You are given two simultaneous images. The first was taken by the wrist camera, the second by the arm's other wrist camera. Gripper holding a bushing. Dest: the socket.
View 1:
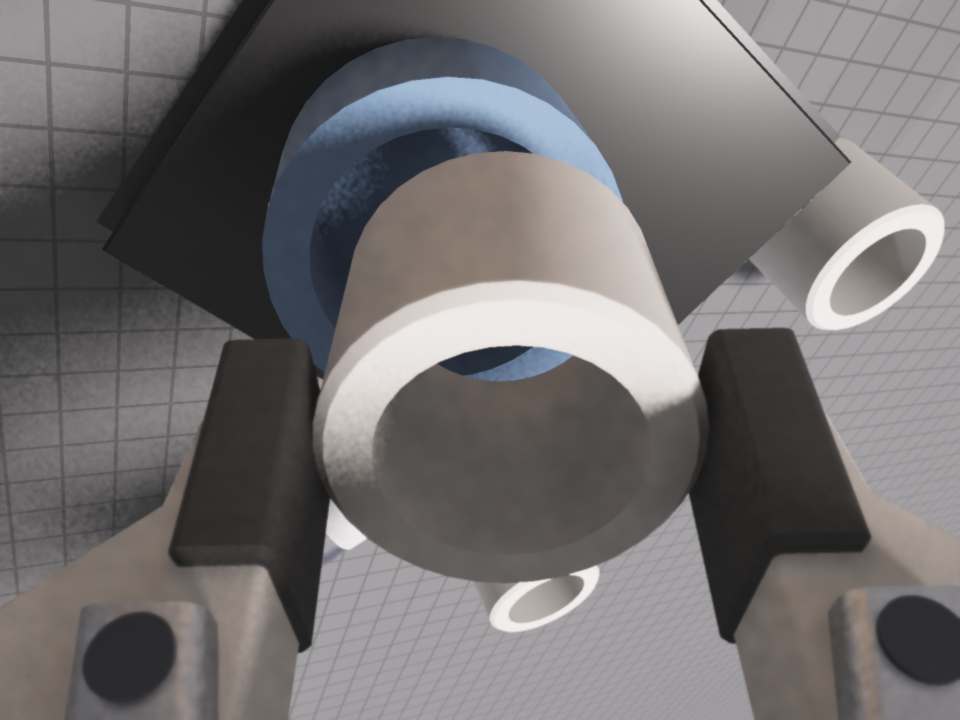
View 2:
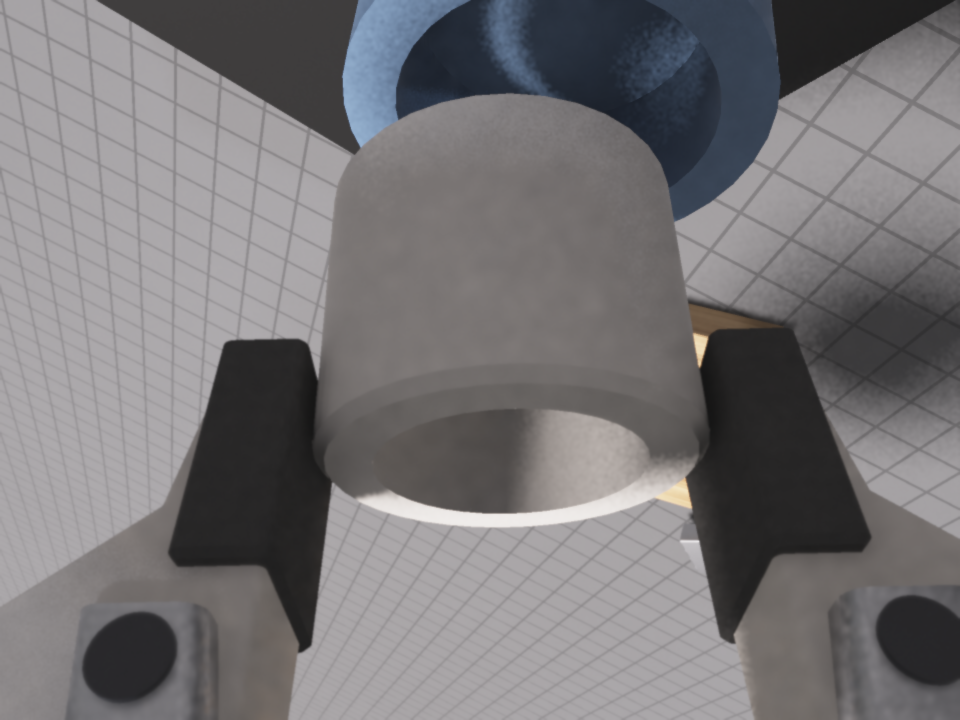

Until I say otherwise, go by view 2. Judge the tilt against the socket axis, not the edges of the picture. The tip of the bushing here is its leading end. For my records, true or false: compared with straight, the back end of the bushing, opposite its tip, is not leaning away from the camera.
True

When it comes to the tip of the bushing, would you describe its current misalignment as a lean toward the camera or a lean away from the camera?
Away

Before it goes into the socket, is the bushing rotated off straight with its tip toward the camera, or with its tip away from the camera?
It's rotated with its tip away from the camera.

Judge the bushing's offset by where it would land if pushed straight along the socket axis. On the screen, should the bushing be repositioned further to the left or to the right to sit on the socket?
It should be repositioned further to the right.

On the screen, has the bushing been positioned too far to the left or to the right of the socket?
It has been positioned too far to the left.

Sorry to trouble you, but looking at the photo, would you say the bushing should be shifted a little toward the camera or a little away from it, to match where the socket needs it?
toward

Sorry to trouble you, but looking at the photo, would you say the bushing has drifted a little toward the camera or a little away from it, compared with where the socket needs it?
away

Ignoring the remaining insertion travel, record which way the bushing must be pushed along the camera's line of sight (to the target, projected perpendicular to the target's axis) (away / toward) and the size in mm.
Toward, 1 mm

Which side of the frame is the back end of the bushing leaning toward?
Right

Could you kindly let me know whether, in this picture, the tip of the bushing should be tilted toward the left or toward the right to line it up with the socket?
The tip should be tilted toward the right.

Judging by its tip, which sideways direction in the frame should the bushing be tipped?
Right
